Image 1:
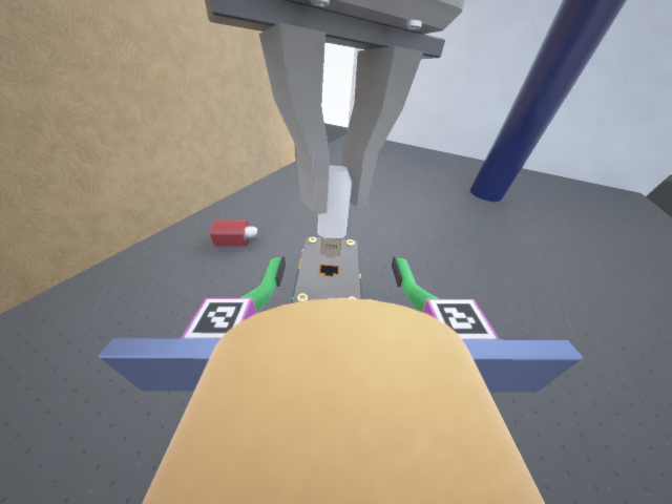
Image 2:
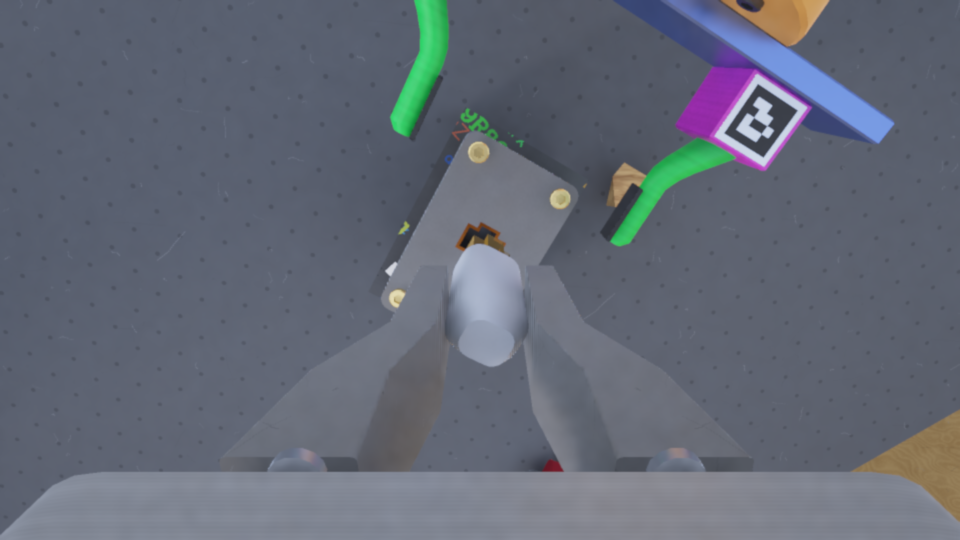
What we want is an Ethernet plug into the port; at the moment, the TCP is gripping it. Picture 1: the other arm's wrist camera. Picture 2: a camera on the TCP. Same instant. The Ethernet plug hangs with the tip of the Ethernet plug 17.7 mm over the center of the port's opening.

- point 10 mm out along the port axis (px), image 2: (481, 253)
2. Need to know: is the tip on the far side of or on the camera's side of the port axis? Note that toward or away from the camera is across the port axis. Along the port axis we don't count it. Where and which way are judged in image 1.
camera's side
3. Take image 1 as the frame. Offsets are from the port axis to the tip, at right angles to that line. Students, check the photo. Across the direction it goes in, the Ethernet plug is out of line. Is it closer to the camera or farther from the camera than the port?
Closer
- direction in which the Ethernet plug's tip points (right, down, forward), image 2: [0.00, -0.36, 0.93]
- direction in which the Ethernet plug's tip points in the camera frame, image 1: [-0.07, 0.80, 0.60]
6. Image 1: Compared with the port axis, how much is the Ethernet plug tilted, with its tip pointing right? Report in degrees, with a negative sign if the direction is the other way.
-0.1
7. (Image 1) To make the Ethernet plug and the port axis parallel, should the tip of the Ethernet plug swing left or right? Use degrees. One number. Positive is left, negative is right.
-0.1
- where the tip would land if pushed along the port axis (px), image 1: (329, 271)
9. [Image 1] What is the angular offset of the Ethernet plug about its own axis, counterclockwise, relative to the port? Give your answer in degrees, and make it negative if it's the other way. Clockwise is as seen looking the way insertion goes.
0.6
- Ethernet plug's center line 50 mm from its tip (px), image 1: (336, 170)
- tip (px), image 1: (330, 252)
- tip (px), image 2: (486, 253)
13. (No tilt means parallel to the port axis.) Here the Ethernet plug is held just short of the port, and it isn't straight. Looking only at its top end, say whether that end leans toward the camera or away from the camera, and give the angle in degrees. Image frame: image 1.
Away from the camera, 5.5°
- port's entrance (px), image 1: (329, 269)
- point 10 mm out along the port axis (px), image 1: (329, 259)
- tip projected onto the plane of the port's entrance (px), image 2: (483, 239)
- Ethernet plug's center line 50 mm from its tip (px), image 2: (486, 340)
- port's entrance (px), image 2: (480, 245)
